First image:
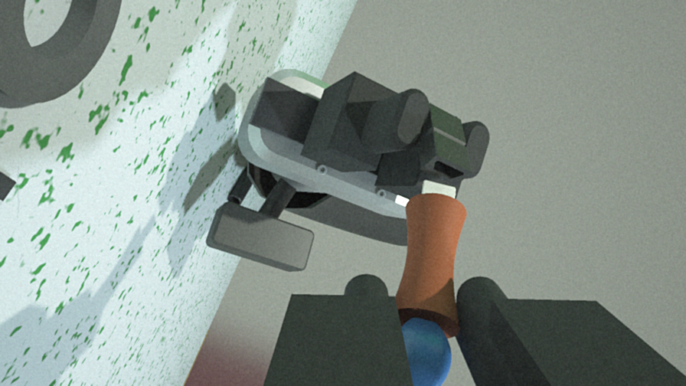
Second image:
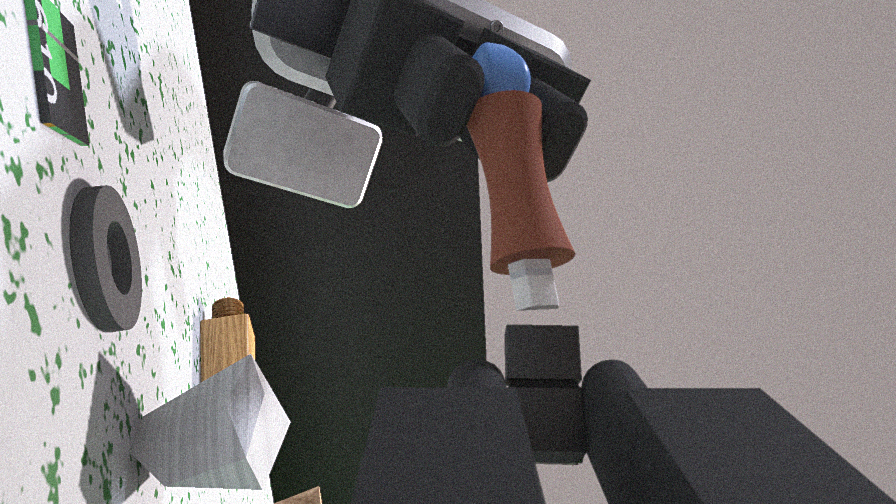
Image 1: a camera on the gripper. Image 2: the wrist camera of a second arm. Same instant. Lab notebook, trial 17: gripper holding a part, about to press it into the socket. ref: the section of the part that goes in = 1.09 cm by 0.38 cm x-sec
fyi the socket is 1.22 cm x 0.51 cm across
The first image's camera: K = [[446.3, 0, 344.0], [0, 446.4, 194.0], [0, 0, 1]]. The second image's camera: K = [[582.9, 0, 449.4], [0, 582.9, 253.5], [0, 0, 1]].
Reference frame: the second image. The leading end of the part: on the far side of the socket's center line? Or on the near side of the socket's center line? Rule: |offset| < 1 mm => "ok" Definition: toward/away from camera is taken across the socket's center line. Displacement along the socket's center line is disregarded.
near side

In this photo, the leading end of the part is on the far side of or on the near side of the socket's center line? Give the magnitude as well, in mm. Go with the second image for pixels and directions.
near side, 4.6 mm

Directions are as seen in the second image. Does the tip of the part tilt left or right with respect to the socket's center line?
right

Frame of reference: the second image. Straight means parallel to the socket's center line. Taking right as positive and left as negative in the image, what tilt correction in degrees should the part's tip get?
-8.9°

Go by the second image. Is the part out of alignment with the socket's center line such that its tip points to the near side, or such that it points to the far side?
far side

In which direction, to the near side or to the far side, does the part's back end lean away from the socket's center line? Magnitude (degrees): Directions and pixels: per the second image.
near side, 6.5 degrees

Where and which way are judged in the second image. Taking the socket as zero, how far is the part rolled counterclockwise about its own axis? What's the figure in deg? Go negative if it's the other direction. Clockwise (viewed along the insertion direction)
+24.3

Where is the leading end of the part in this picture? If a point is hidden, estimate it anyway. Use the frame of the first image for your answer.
(438, 187)

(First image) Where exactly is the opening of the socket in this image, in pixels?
(446, 171)

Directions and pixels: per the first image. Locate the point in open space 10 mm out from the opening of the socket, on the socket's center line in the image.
(450, 194)

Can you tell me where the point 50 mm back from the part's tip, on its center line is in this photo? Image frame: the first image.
(422, 326)

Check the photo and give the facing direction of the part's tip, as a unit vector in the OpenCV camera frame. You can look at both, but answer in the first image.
[0.21, -0.76, 0.62]

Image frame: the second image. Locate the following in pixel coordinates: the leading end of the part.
(541, 307)

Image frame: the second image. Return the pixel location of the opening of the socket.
(540, 330)

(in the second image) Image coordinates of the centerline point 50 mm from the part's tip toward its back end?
(502, 111)

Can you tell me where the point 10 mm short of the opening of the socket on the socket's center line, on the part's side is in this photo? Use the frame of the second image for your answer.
(539, 288)

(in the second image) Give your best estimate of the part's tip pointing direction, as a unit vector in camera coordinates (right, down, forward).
[0.14, 0.94, -0.32]

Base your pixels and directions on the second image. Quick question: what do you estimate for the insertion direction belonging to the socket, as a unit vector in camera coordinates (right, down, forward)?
[-0.03, 0.91, -0.41]

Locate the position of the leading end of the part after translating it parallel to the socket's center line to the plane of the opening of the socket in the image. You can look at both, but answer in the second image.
(542, 324)

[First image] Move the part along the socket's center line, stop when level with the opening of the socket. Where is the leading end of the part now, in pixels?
(437, 178)

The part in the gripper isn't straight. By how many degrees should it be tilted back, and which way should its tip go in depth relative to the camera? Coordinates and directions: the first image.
3.3°, tip toward the camera

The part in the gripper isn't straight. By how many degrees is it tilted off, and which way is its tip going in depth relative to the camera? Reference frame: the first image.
3.3°, tip away from the camera
